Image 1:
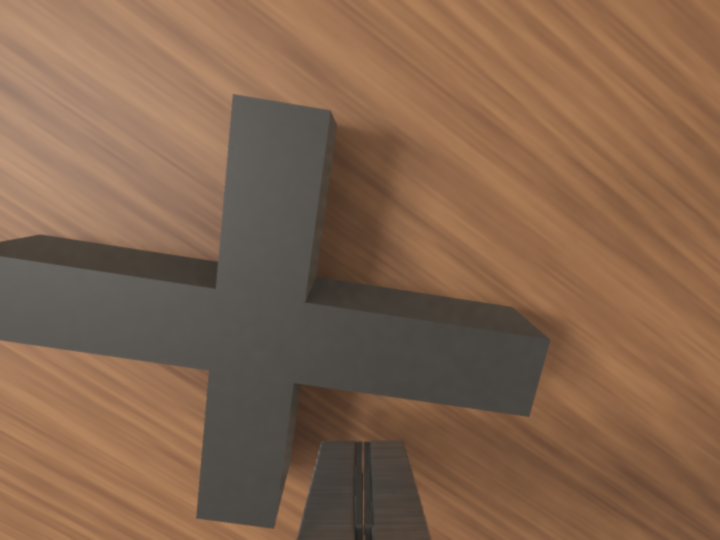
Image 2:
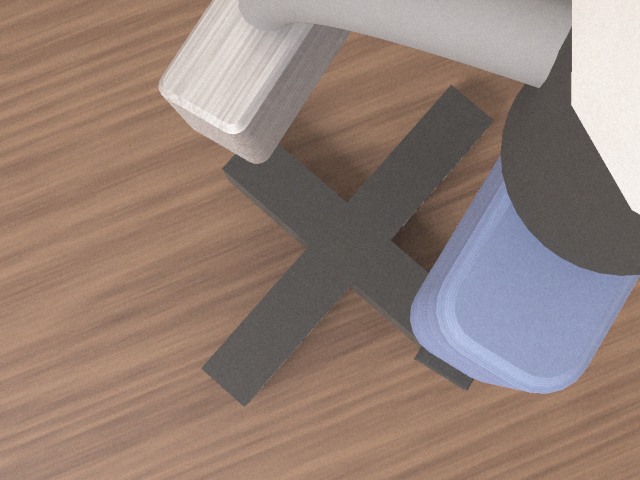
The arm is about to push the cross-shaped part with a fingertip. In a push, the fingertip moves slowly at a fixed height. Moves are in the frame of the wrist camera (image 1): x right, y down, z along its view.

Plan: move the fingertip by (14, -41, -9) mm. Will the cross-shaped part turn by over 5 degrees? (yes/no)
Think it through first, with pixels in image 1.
The push goes from (363, 470) to (424, 304).
In image 1, it goes mostly up.
The center of mass is at (267, 319). Projected to the push's height, it's at (261, 328).
The push's line passes right of the center of mass.
Pushing up, right of the center of mass, turns it counterclockwise.
Answer: yes
